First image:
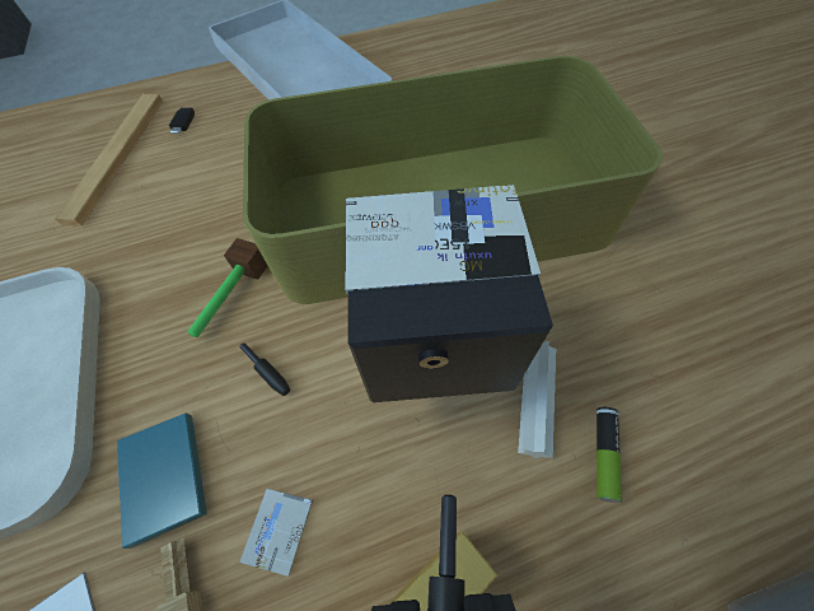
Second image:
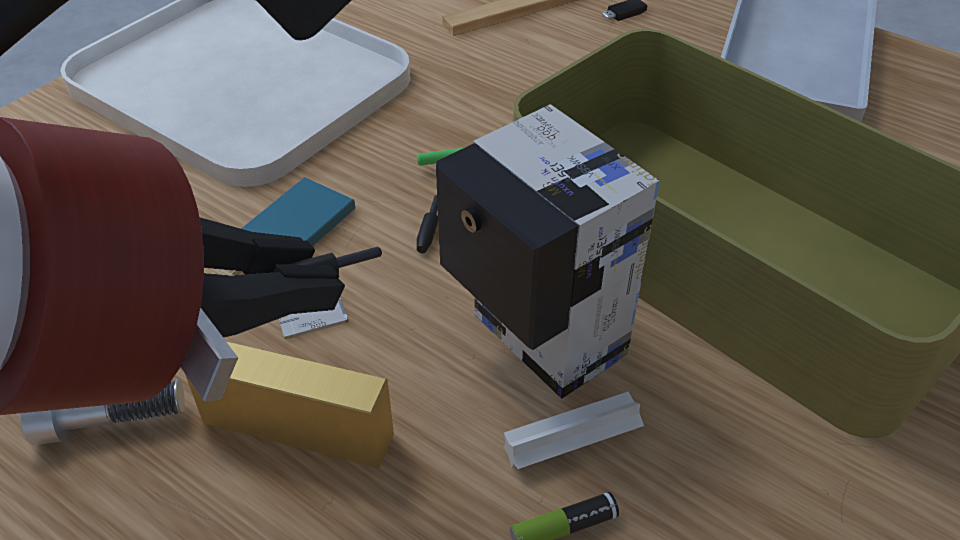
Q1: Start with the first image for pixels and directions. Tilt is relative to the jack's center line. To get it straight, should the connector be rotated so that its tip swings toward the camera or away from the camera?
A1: Toward the camera
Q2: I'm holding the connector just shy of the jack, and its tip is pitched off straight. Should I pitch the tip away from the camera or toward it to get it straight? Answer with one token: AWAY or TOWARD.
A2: TOWARD
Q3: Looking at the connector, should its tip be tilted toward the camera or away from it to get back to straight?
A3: toward
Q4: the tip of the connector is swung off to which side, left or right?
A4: right
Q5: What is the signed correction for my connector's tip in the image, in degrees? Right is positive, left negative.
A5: -9°
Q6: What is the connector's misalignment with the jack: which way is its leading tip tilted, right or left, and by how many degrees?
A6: Right, 9 degrees
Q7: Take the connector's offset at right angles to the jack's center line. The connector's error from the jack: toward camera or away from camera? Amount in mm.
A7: Toward camera, 7.4 mm.
